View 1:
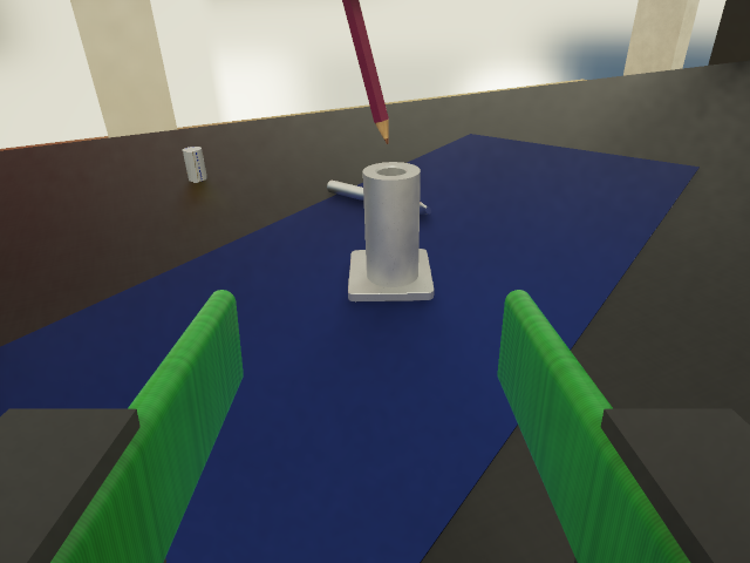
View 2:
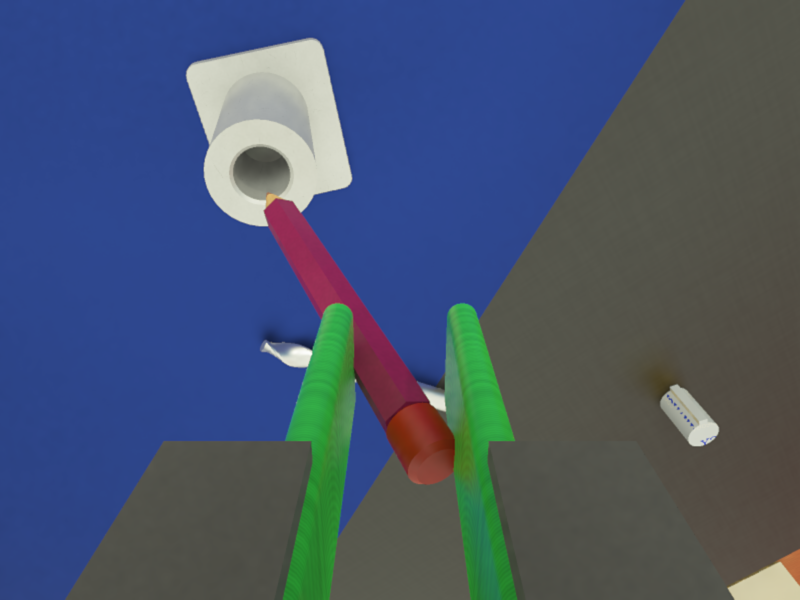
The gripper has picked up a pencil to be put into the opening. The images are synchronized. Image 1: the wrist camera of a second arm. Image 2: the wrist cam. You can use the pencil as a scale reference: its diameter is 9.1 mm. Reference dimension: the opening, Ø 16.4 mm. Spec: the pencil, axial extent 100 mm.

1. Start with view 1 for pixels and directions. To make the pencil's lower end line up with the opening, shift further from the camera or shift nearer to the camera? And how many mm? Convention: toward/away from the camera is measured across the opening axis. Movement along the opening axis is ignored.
0 mm
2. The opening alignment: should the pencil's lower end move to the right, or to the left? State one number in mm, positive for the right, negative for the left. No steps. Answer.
2
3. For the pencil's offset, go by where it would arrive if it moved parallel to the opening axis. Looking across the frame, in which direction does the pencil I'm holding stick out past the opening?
To the left.
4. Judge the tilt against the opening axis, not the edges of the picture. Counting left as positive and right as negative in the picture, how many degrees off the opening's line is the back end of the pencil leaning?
14°
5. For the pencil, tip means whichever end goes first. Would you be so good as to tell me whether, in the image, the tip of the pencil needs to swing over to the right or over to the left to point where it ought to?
It needs to swing 14° over to the left.
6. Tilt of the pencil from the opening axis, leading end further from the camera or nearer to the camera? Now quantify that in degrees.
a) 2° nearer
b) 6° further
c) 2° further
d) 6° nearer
d
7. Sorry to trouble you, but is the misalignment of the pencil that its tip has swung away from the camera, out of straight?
No
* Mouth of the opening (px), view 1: (391, 170)
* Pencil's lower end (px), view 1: (387, 144)
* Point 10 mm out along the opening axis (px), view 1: (391, 152)
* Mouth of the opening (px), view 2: (261, 175)
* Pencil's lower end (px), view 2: (268, 193)
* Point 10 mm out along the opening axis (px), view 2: (260, 187)
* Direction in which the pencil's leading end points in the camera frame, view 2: [-0.41, -0.53, 0.74]
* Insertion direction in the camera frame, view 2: [-0.17, -0.52, 0.84]
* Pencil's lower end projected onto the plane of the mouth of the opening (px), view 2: (268, 175)
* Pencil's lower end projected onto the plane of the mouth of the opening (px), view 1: (387, 170)
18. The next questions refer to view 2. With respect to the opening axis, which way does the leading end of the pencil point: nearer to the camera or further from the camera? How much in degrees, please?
1° nearer
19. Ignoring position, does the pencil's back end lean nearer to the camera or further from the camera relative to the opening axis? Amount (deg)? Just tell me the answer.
1° further
